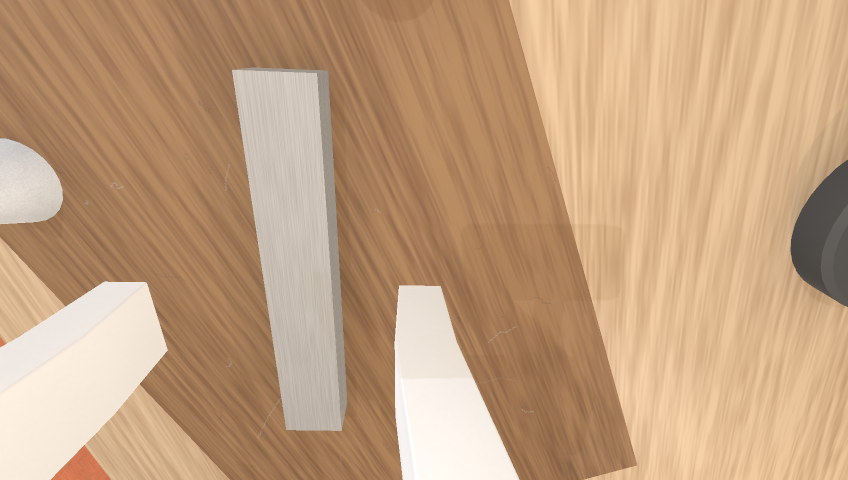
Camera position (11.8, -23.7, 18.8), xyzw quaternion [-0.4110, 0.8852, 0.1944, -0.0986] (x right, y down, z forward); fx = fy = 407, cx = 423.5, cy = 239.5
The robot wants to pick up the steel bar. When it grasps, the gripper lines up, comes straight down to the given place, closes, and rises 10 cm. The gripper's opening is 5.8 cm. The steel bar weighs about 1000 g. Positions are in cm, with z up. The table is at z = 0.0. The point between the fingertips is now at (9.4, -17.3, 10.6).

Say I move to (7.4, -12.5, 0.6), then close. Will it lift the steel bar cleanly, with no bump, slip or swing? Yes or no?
Yes

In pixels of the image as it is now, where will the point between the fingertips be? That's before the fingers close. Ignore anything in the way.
(305, 276)

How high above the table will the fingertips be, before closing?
0.6 cm

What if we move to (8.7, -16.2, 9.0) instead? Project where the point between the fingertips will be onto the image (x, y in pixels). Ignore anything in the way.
(291, 320)

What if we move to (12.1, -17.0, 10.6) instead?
(177, 251)

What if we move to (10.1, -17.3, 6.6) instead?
(301, 232)

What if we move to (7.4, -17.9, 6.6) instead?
(373, 275)
